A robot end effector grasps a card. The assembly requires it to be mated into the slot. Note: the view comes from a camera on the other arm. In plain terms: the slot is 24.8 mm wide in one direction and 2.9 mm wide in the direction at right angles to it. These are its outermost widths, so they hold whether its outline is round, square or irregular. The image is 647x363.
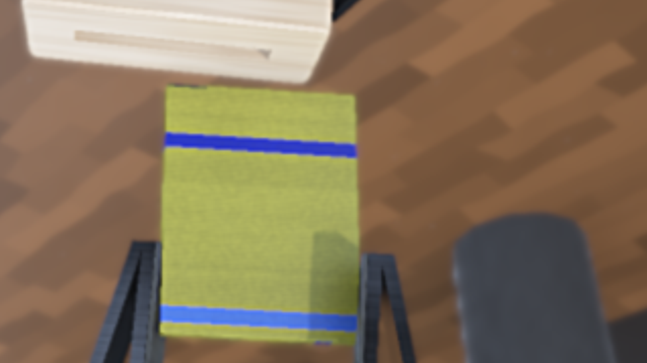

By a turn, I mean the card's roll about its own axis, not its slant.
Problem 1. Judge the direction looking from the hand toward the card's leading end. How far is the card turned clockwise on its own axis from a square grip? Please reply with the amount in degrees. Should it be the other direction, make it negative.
14

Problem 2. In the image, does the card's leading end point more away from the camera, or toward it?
away

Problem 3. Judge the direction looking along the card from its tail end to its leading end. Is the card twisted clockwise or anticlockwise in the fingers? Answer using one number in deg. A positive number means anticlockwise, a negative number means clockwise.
-14
